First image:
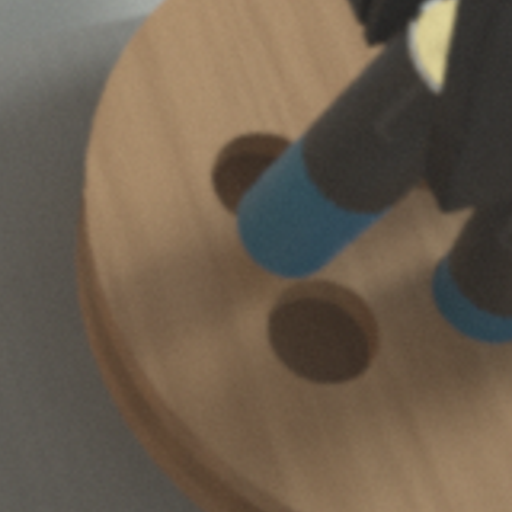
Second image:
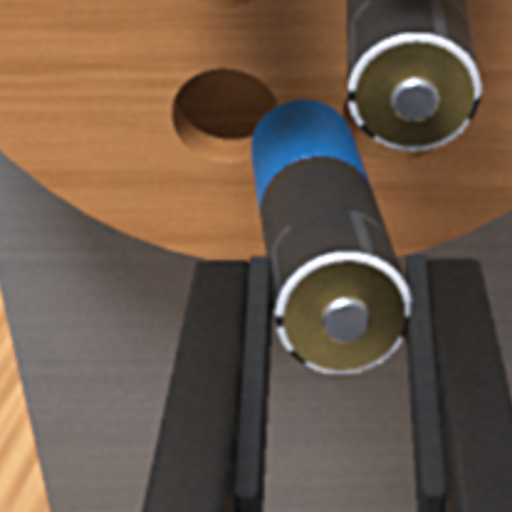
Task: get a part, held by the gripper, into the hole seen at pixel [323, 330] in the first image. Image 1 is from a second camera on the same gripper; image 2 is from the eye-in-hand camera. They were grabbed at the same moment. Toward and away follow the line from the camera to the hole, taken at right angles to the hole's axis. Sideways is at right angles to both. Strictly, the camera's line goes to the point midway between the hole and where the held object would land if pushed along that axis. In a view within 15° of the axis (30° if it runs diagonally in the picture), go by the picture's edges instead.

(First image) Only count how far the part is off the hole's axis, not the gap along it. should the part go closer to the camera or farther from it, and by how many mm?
closer to the camera, 9 mm
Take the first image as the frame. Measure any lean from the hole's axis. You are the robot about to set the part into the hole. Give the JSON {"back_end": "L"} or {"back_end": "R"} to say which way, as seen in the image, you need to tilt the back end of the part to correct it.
{"back_end": "L"}
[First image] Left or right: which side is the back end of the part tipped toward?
Right
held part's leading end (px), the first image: (284, 230)
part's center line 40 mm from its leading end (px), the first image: (426, 93)
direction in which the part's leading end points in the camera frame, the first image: [-0.27, 0.44, 0.86]
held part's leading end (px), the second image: (302, 148)
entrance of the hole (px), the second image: (396, 116)
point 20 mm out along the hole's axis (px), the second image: (402, 197)
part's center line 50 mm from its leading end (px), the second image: (344, 317)
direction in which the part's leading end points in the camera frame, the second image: [-0.14, -0.46, 0.87]
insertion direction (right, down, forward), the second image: [-0.03, -0.64, 0.77]
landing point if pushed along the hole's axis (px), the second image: (303, 127)
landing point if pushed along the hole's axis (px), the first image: (277, 247)
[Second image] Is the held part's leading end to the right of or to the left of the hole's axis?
left
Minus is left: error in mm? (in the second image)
-13 mm
